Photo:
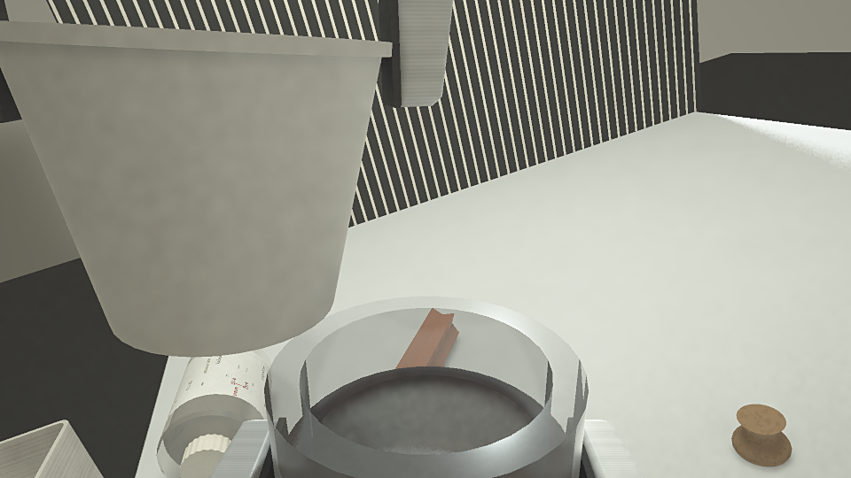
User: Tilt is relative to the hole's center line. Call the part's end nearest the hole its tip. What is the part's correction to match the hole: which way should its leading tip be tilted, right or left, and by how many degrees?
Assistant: Right, 3.1 degrees
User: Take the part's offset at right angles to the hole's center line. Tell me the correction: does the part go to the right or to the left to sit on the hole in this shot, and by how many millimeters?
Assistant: To the right, 33.1 millimeters
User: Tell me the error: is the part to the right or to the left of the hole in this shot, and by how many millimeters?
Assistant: To the left, 33.1 millimeters
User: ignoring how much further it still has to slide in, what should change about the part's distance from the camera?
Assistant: make it closer
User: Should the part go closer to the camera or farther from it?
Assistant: Closer
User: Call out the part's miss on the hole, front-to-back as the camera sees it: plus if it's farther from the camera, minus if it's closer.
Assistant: +7.3 mm
